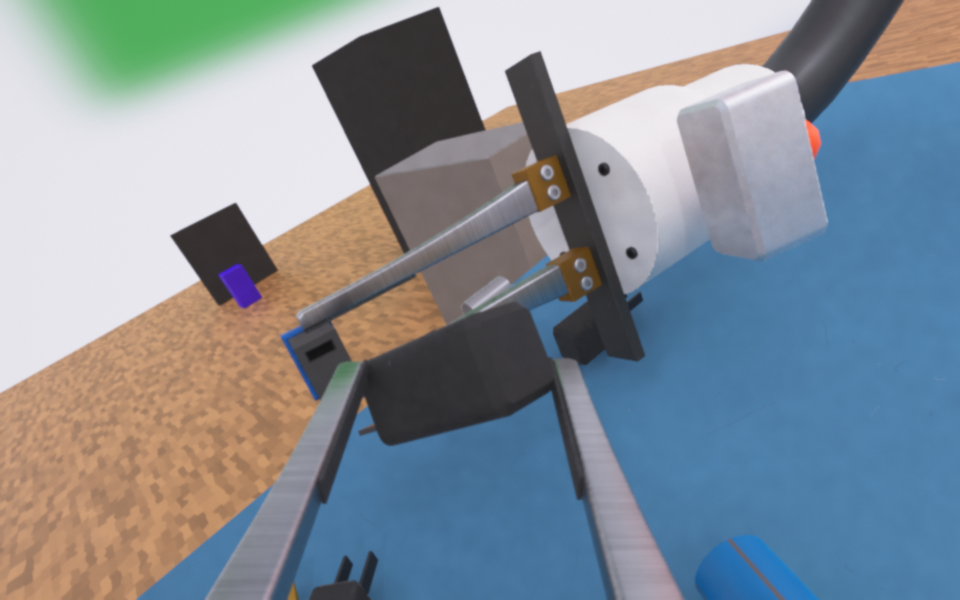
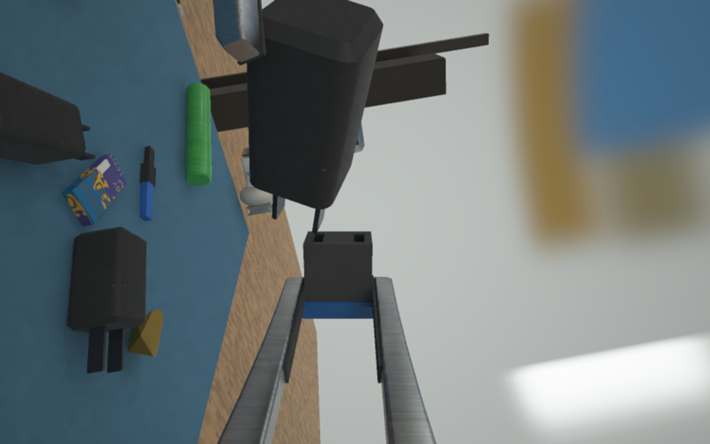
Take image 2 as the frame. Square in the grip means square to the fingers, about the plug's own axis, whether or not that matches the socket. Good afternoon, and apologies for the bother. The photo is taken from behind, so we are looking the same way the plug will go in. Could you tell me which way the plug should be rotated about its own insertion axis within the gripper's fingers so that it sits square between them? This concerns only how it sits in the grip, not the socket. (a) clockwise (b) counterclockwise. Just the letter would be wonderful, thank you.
a
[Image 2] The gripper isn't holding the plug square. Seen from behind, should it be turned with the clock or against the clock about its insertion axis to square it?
It should be turned with the clock.
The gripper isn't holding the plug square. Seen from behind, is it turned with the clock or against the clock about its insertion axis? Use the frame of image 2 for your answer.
It's turned against the clock.
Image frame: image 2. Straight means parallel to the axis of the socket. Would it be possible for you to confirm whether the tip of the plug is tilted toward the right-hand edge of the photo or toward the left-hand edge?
It is tilted toward the left-hand edge.
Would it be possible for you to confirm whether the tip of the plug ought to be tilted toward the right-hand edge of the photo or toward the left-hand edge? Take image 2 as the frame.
It ought to be tilted toward the right-hand edge.
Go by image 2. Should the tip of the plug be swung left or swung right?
It should be swung right.
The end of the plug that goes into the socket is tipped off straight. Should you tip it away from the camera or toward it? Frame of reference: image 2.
toward
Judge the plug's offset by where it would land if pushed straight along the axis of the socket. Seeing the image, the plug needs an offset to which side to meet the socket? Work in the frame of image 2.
The right
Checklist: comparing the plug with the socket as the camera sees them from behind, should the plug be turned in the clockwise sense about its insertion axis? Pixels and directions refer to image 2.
No
